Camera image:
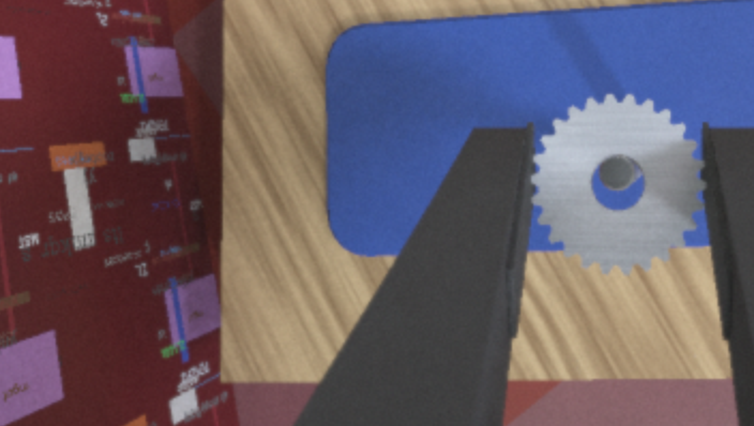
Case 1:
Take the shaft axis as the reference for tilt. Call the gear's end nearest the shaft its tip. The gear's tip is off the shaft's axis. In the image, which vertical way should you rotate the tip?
Up
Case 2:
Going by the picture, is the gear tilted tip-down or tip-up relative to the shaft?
tip-down
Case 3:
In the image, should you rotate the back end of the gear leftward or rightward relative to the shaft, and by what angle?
Leftward, 7°
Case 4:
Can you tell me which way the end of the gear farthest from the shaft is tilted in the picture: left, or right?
Right
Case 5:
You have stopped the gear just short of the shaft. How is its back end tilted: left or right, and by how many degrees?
Right, 7°
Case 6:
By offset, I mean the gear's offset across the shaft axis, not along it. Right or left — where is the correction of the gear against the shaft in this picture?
Left
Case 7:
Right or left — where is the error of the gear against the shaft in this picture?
Right
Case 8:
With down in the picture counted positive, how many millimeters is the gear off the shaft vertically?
1.1 mm
